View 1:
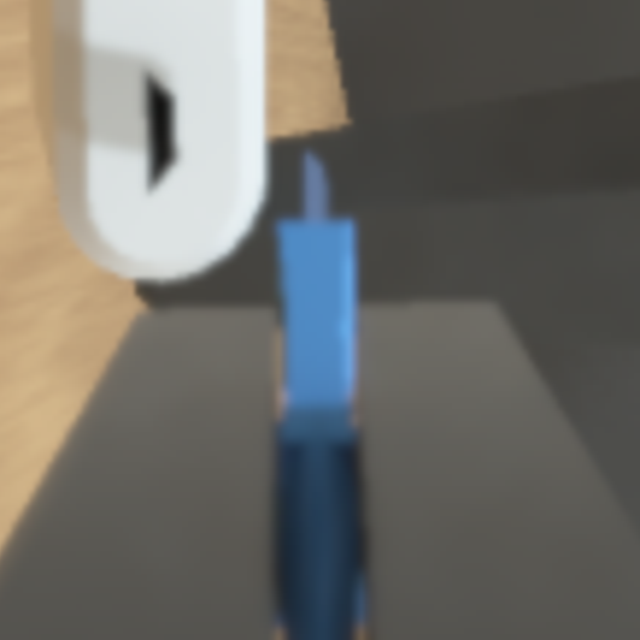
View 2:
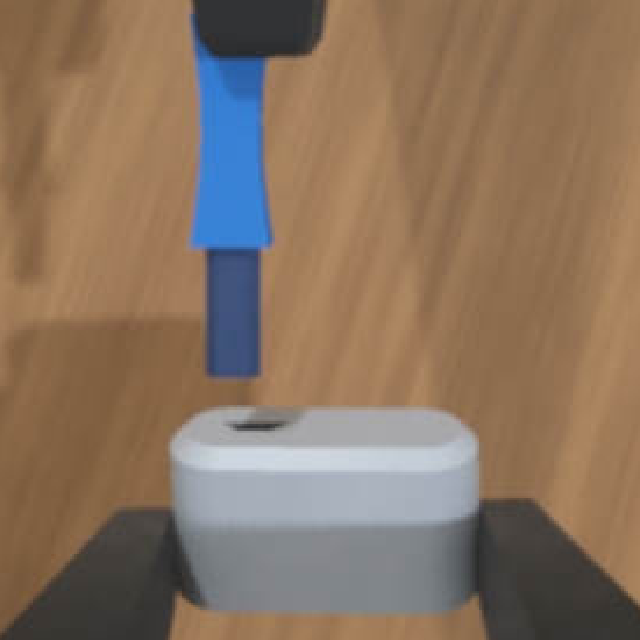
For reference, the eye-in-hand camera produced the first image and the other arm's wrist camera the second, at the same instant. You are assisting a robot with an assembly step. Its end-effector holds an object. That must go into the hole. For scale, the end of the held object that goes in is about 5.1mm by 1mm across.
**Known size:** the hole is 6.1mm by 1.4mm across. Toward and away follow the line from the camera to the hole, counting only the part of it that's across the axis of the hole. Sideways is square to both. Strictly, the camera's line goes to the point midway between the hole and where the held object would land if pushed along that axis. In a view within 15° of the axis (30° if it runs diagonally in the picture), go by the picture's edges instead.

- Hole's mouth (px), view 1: (161, 131)
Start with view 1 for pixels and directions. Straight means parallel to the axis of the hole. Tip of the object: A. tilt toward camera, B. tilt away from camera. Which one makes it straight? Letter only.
A
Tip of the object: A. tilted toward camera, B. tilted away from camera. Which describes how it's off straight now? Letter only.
B
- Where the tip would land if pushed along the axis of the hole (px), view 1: (287, 138)
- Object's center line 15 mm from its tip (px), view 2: (232, 213)
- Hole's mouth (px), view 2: (254, 426)
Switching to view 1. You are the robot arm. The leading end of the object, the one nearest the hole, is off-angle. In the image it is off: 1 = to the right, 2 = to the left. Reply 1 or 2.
1
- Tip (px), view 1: (314, 198)
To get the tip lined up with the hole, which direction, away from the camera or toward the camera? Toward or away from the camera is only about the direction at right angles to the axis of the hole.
Toward
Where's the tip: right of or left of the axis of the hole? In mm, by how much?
5.8 mm right
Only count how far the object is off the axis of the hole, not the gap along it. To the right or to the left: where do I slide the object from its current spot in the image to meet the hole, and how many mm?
To the left, 5.8 mm
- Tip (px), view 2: (232, 377)
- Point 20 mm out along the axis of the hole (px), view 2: (248, 229)
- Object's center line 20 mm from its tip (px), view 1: (317, 379)
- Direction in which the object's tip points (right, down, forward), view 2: [0.01, 1.00, -0.03]
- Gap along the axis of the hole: 8.2 mm
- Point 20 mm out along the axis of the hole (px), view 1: (217, 292)
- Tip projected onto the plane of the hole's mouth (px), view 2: (235, 460)
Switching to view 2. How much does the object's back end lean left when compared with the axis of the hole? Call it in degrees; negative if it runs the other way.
-1.9
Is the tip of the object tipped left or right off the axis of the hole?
Left
